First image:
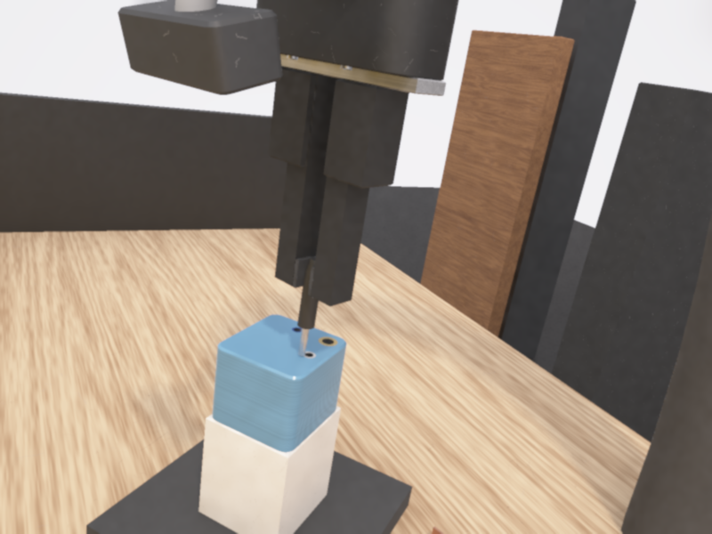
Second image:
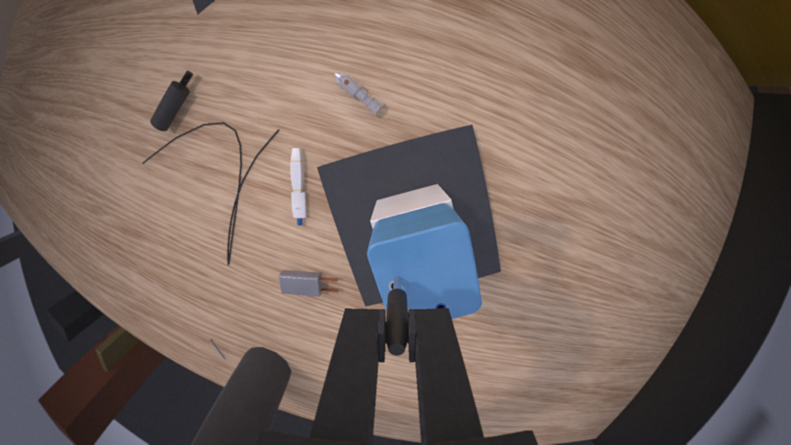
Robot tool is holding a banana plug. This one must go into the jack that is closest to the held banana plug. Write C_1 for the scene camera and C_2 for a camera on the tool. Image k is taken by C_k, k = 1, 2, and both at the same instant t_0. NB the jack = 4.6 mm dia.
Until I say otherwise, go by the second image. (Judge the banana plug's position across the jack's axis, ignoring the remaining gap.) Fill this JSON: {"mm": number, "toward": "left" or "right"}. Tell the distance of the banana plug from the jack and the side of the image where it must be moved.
{"mm": 1.3, "toward": "left"}
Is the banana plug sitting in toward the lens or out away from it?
in
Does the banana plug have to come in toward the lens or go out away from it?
out
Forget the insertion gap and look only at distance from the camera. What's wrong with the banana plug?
Too close to the camera.
